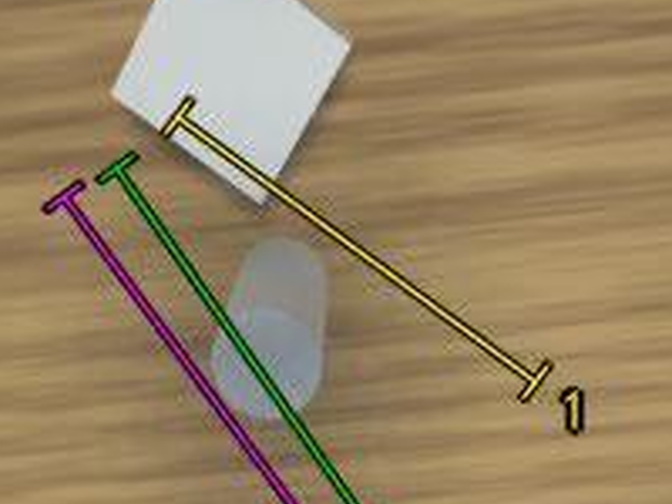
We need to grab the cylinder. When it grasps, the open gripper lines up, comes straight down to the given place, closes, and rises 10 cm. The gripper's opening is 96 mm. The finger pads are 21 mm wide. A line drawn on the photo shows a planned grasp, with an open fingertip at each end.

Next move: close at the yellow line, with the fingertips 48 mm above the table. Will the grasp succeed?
No
